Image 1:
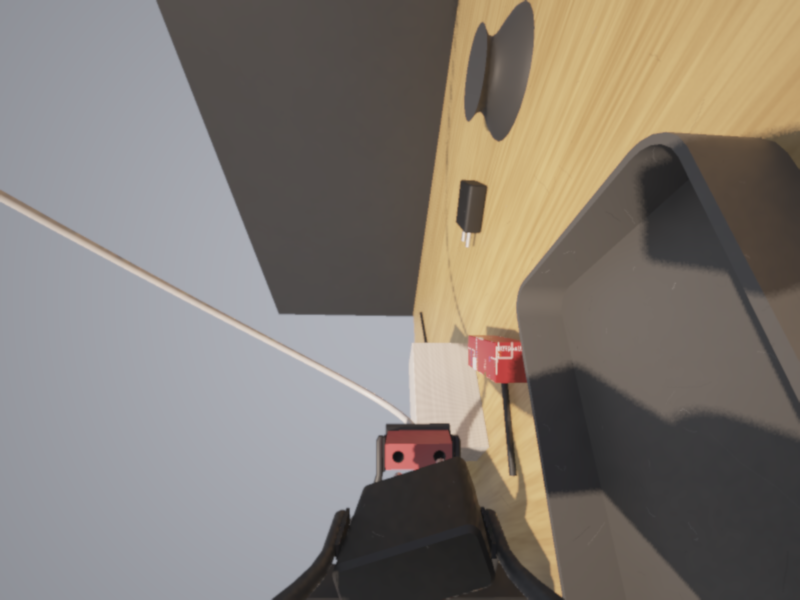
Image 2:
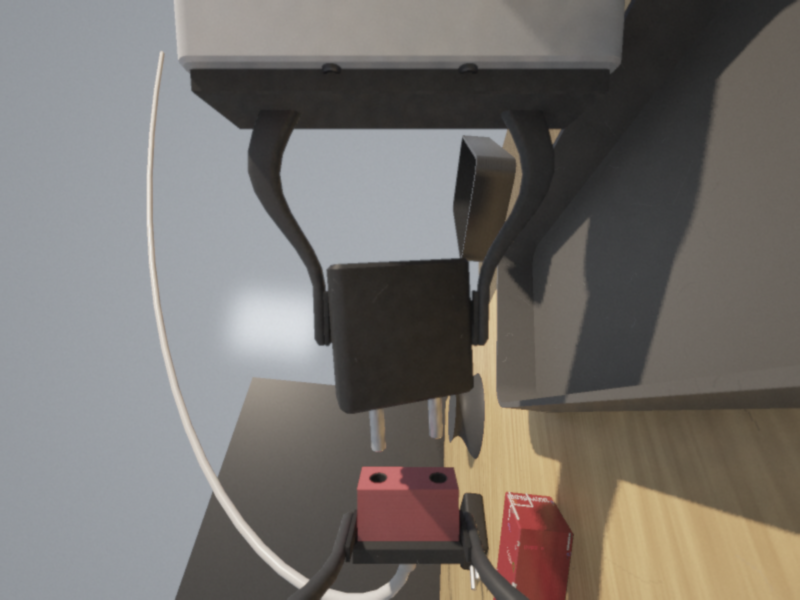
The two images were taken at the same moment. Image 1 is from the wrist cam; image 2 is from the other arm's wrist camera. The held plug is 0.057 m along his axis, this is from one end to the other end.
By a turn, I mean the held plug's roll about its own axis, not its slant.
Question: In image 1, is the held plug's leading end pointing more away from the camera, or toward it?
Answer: Away
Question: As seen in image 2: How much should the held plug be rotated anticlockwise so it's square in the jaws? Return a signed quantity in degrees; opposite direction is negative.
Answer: -18.4
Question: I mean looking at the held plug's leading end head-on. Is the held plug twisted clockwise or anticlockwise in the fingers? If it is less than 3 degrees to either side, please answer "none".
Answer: Clockwise
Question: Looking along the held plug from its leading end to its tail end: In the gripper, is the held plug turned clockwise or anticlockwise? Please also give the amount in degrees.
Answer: Clockwise, 18.4 degrees
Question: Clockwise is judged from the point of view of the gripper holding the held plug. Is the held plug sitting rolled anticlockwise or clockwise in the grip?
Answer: Anticlockwise
